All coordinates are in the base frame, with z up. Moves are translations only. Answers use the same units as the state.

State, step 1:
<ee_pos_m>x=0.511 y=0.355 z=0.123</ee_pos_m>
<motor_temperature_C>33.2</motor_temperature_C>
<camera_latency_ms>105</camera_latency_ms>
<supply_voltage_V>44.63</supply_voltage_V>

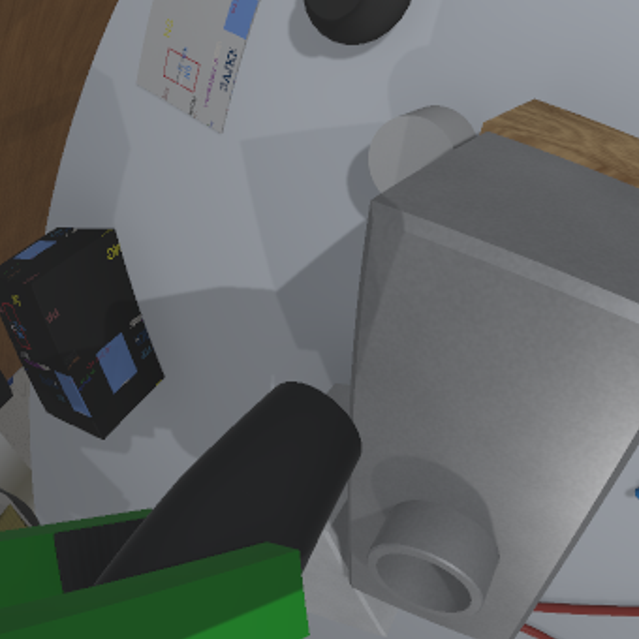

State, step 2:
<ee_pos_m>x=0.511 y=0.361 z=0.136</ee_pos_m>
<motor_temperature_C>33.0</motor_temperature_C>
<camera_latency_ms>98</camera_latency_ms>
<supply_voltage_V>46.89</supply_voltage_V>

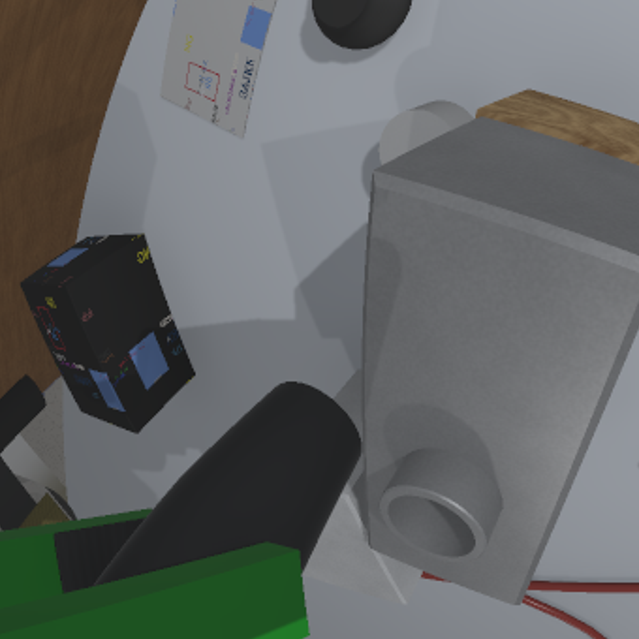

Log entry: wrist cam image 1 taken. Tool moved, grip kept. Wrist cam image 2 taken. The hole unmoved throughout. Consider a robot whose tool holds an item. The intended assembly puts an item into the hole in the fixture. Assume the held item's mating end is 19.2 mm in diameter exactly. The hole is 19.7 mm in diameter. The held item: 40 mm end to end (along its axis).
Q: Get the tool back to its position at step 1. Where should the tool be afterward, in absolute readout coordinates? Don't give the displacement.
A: x=0.511 y=0.355 z=0.123
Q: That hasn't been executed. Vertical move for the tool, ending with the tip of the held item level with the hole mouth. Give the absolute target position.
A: x=0.511 y=0.361 z=0.121
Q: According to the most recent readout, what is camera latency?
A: 98 ms
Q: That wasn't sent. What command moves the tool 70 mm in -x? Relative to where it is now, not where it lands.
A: x=-0.070 y=0.000 z=0.000
